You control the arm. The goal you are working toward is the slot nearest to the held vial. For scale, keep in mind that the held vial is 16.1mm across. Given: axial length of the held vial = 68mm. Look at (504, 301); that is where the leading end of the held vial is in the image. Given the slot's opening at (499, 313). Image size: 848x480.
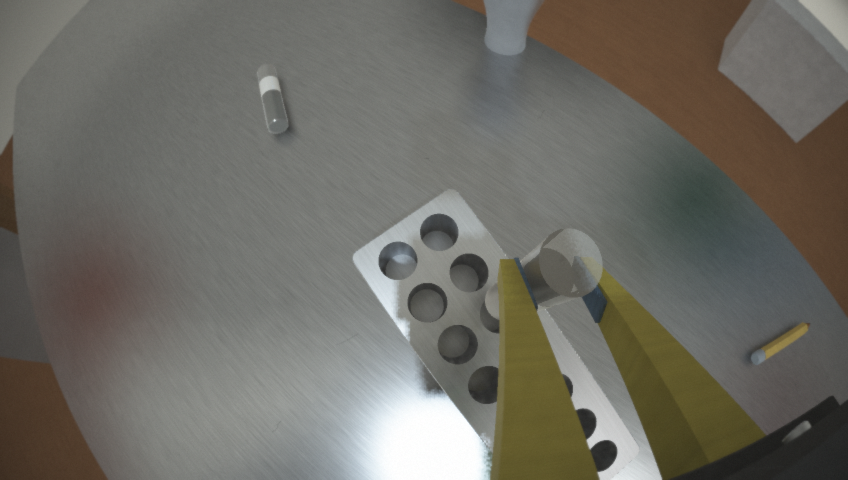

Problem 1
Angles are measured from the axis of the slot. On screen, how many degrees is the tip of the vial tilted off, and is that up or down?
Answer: 4°, down

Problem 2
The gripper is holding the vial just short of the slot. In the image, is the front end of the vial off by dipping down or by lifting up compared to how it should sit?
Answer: down

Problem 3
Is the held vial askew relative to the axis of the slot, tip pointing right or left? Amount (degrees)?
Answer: left, 1 degree

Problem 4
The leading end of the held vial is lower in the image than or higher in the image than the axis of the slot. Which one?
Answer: higher

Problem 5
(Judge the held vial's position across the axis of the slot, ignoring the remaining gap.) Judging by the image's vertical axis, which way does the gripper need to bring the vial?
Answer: Down

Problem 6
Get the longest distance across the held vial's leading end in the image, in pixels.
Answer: 35 px

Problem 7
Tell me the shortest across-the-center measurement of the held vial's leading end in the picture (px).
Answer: 34 px

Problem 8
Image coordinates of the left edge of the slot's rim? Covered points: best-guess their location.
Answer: (479, 314)

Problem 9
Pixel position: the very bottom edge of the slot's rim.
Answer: (499, 333)

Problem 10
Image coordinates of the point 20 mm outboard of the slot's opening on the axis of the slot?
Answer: (510, 312)

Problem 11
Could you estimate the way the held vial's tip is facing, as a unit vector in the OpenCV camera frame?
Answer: [-0.03, 0.29, 0.96]

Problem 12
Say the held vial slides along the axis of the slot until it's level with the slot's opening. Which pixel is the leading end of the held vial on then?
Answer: (498, 302)
